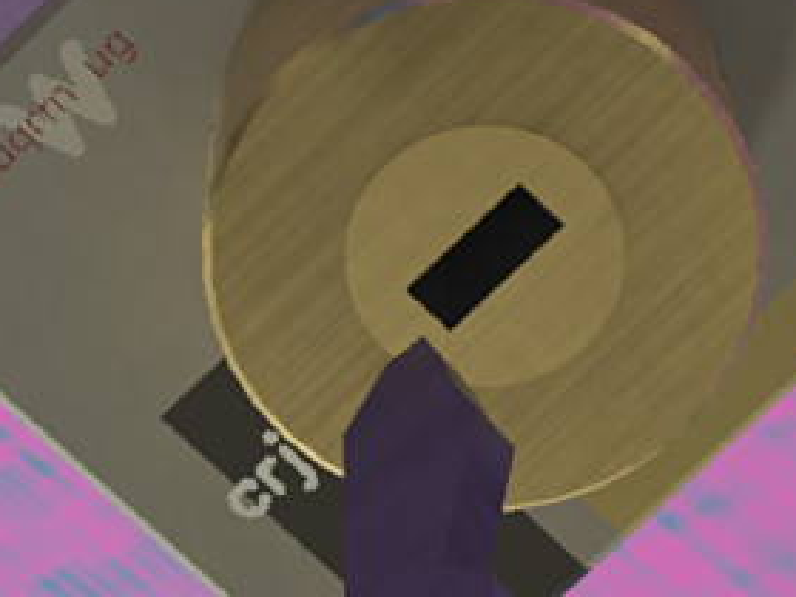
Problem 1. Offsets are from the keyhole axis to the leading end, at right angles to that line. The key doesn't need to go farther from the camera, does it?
Yes, it does.
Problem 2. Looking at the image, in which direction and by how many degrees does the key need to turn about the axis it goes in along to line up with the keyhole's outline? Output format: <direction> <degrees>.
counterclockwise 5
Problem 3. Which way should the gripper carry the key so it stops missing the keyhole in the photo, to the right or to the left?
It should carry it to the right.
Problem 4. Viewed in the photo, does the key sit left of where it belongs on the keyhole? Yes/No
Yes
